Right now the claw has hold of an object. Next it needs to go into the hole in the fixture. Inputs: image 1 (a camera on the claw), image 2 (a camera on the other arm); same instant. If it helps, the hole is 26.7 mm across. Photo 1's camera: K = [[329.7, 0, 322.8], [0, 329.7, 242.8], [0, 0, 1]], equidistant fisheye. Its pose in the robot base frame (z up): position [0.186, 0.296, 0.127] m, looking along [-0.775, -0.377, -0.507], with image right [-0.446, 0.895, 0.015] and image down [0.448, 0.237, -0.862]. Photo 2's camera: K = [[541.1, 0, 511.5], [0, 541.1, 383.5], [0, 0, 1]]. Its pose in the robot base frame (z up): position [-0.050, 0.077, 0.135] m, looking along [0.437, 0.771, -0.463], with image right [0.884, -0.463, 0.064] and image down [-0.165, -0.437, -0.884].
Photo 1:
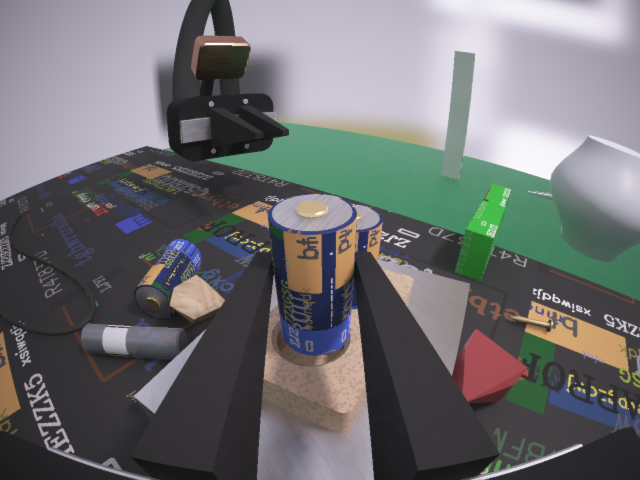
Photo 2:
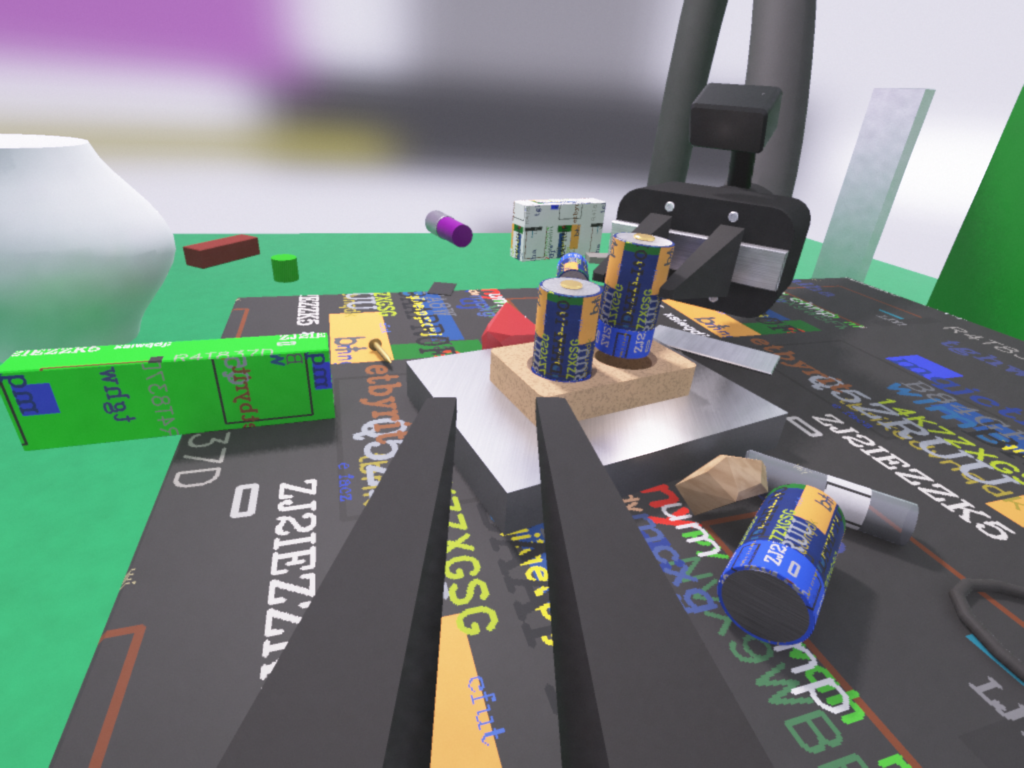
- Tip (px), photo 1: [315, 329]
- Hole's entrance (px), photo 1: [310, 335]
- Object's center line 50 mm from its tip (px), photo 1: [312, 210]
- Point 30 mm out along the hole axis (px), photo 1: [310, 272]
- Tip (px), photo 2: [621, 347]
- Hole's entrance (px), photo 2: [623, 355]
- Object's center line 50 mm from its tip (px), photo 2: [644, 239]
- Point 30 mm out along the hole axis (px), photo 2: [634, 293]
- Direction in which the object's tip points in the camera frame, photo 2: [-0.10, 0.89, 0.45]
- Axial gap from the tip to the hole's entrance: 3 mm
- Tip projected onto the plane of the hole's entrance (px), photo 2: [619, 354]
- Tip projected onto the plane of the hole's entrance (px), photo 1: [315, 335]
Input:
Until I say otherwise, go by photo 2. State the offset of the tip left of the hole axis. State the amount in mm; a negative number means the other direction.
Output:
2
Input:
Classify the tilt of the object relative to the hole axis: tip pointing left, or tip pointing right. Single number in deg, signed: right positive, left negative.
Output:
-2
